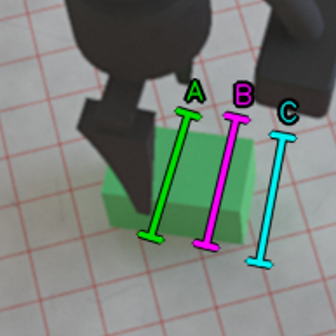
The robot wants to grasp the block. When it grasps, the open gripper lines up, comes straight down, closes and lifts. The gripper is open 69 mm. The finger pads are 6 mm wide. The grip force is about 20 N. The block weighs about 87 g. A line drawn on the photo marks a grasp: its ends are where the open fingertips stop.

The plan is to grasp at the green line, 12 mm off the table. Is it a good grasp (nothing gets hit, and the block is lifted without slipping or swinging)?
Yes.
